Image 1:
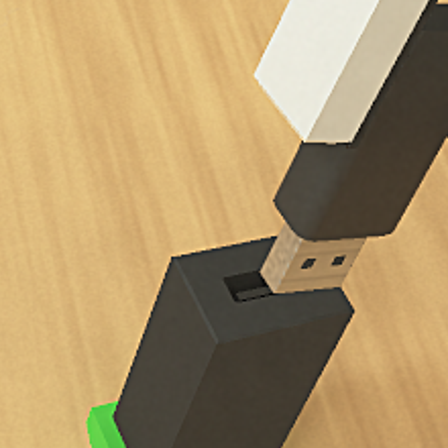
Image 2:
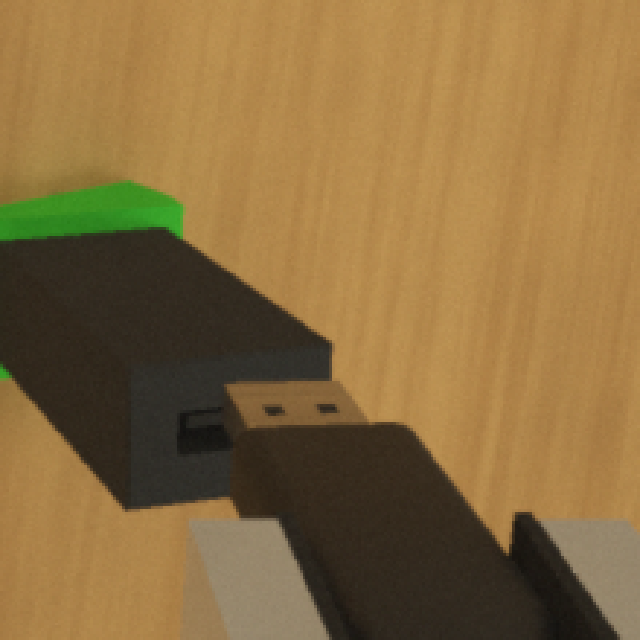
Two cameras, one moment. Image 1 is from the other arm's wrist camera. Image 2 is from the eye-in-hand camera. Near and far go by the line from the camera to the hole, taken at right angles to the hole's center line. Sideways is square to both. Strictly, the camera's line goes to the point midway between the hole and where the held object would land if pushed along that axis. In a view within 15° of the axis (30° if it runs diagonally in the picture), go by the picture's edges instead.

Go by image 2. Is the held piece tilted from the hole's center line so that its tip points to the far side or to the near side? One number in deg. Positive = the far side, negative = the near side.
3
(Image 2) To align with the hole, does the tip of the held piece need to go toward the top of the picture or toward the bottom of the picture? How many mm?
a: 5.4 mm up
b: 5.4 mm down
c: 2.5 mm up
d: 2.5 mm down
b
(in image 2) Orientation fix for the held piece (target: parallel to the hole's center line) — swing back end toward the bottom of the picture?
No
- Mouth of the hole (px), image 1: x=264, y=282
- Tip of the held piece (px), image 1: x=300, y=280
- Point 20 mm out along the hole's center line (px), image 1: x=304, y=195
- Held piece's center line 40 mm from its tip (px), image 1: x=419, y=53
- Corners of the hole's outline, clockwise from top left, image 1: x=221, y=277, x=292, y=262, x=306, y=287, x=235, y=303
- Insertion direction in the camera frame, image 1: [-0.27, 0.68, 0.68]
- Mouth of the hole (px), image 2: x=231, y=428
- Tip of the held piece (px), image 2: x=280, y=400
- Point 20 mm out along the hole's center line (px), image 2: x=327, y=513
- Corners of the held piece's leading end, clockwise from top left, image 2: x=223, y=382, x=340, y=379, x=337, y=419, x=220, y=422
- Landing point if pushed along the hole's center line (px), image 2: x=237, y=366
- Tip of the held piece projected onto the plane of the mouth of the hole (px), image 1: x=281, y=319
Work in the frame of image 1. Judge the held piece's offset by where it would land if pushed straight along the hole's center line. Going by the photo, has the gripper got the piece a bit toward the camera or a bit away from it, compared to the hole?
A bit toward the camera, 5.1 mm.
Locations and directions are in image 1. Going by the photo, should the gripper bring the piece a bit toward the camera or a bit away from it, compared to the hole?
A bit away from the camera, 5.1 mm.
